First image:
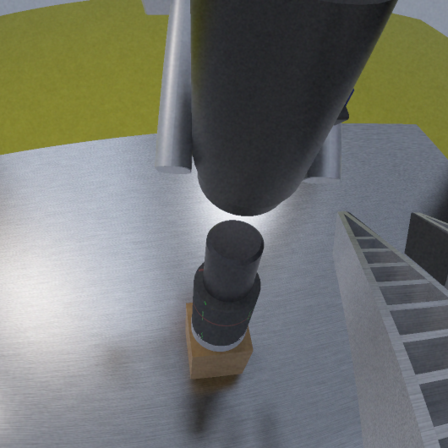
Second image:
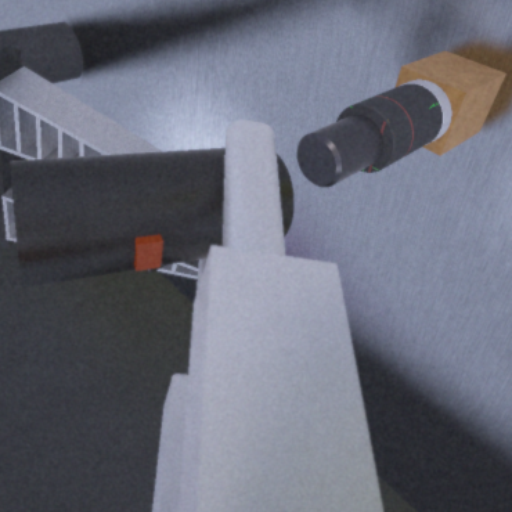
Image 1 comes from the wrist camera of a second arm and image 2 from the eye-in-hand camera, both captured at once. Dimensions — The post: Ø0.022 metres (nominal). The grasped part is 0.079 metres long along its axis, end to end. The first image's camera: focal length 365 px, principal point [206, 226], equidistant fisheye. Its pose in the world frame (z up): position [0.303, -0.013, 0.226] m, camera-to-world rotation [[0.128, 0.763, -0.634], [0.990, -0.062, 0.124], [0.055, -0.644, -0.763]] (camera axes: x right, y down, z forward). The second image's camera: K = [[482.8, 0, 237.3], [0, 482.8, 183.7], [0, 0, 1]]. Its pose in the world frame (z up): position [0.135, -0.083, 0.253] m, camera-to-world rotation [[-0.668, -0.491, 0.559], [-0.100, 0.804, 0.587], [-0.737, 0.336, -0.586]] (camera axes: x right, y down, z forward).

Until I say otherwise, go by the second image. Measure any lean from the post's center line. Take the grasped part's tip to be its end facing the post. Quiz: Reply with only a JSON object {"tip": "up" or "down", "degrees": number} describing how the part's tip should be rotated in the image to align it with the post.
{"tip": "up", "degrees": 18}

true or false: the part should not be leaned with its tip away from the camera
false

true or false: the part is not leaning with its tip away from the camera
true

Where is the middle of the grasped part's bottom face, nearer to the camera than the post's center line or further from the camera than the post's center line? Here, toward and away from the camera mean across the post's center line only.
nearer

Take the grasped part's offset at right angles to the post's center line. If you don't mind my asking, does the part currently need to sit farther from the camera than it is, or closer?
farther

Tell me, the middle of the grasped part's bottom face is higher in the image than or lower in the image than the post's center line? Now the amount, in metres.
0.0038 m lower

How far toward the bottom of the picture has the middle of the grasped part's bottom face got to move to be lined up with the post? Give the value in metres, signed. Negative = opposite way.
-0.0038
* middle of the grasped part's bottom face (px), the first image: [244, 172]
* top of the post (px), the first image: [235, 239]
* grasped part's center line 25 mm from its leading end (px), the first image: [255, 128]
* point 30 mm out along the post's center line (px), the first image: [246, 180]
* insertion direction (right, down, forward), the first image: [-0.06, 0.64, 0.76]
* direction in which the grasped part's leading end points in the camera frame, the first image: [-0.03, 0.34, 0.94]
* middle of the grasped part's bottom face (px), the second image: [271, 195]
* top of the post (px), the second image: [315, 161]
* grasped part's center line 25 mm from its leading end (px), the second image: [202, 202]
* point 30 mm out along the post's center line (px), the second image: [259, 188]
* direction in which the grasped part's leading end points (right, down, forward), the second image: [0.91, -0.09, 0.40]
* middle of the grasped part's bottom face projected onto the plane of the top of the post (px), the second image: [325, 168]
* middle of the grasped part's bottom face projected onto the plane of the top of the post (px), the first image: [234, 229]

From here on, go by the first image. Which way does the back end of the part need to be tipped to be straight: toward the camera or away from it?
The back end needs to be tipped away from the camera.

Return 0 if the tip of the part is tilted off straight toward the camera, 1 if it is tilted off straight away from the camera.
1
